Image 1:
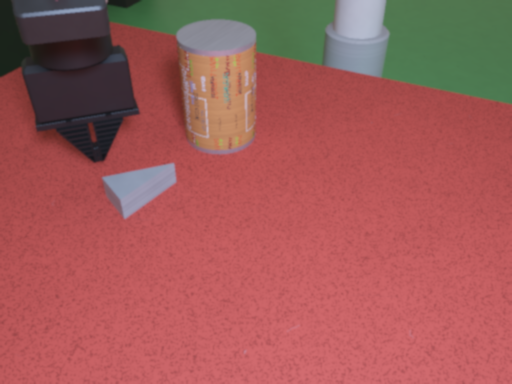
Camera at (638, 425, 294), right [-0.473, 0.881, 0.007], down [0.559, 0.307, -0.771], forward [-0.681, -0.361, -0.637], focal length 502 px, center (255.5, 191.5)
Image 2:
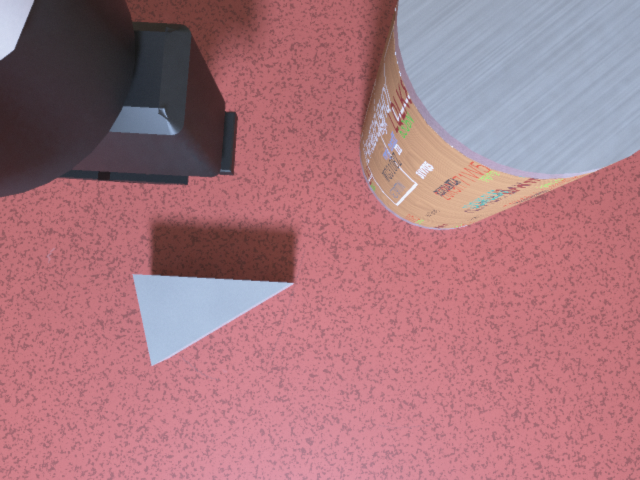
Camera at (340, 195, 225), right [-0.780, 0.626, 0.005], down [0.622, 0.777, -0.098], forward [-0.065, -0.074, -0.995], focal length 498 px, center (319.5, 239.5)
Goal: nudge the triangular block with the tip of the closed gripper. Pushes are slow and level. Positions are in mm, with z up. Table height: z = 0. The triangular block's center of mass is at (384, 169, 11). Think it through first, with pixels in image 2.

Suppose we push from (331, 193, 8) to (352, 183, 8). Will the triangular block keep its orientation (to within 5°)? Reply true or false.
Center of mass: (198, 306)
Path: (330, 273) to (280, 286)
The line of the push goes through the center of mass.
That leaves almost no lever to turn it.
Answer: true
